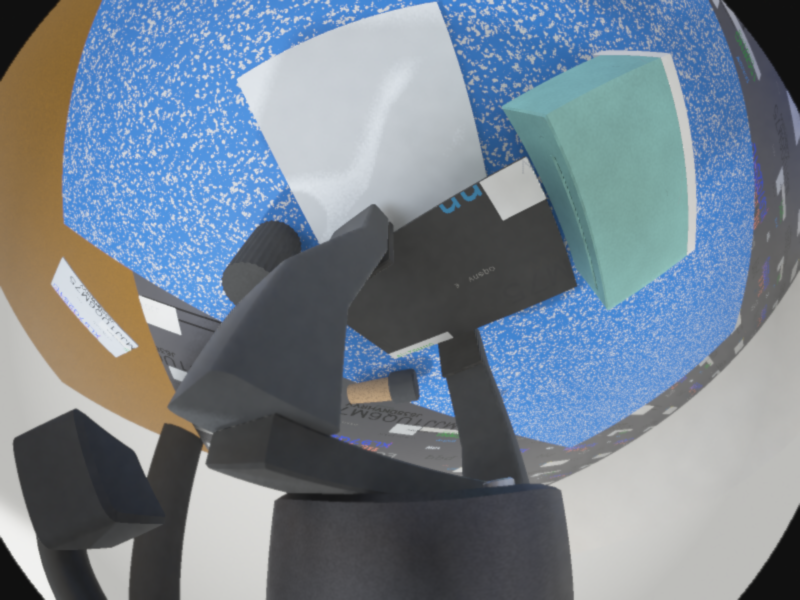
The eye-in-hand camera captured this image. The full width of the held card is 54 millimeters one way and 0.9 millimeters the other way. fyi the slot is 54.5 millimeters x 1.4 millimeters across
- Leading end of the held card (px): (559, 231)
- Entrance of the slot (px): (582, 234)
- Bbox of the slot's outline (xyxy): [553, 160, 597, 287]
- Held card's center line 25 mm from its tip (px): (489, 265)
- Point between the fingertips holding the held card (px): (419, 290)
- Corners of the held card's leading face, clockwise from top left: (527, 160), (528, 161), (577, 284), (576, 282)
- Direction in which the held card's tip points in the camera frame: [0.77, -0.37, -0.52]
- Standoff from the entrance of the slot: 6.7 mm
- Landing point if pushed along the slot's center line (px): (576, 221)
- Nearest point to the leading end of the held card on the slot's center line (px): (565, 244)
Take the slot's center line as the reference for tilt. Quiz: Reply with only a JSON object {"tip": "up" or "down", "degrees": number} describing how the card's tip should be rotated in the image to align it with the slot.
{"tip": "up", "degrees": 6}
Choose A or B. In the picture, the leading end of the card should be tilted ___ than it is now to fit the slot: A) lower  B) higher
B
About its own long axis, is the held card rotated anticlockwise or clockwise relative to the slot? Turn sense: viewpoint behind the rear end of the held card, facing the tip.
Clockwise
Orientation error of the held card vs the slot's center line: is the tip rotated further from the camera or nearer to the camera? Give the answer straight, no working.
Nearer
